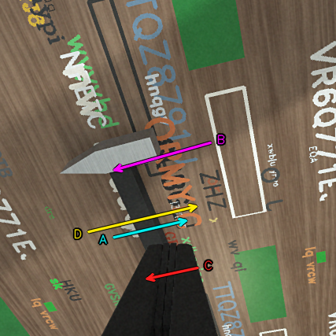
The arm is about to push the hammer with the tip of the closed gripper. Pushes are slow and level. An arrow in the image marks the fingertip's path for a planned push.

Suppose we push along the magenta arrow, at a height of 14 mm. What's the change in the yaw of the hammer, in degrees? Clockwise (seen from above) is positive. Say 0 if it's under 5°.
0
